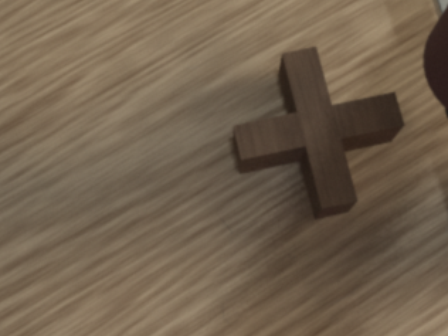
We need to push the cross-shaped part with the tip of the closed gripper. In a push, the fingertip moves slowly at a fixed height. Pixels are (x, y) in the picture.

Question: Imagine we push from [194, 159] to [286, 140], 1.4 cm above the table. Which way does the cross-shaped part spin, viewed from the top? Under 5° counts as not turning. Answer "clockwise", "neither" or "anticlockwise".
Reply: neither
